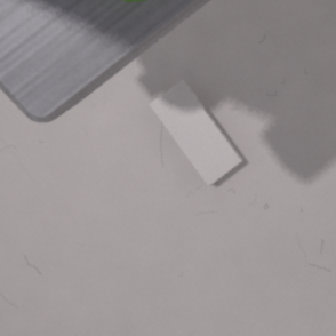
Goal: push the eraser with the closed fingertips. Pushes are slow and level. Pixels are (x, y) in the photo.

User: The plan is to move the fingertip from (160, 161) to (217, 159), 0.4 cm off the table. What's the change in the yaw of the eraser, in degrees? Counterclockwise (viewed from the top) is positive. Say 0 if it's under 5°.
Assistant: 29
